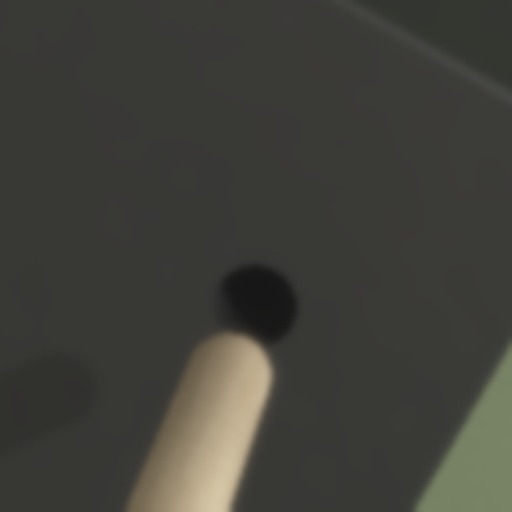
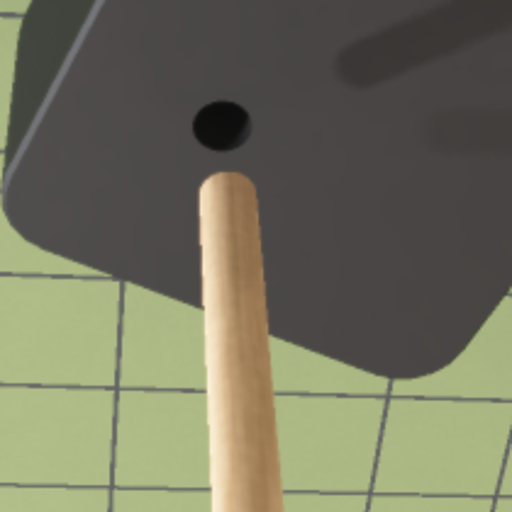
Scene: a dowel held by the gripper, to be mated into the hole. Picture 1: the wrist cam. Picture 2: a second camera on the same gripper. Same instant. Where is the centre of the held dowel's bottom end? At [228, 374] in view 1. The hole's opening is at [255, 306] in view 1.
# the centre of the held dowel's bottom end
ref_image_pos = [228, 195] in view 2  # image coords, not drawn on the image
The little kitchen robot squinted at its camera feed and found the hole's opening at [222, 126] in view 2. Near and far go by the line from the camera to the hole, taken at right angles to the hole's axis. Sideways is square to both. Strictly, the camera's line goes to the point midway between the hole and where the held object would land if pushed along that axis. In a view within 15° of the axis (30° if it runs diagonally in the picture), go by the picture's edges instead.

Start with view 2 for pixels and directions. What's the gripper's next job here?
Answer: It's lined up and straight, so push it straight in.
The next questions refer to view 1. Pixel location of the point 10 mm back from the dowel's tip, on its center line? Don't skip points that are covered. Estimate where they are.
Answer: [198, 455]
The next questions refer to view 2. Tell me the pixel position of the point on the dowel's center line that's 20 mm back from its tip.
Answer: [239, 370]
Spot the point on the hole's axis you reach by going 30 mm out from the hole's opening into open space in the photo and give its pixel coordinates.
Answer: [240, 375]
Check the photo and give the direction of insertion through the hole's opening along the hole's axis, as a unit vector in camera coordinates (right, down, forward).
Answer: [-0.08, -0.61, 0.79]
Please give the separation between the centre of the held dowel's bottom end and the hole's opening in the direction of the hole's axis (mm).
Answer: 10 mm
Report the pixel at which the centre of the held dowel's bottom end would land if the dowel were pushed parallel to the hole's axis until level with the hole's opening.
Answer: [222, 124]
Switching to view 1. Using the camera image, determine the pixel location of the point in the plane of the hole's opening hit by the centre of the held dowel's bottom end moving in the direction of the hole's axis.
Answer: [254, 308]
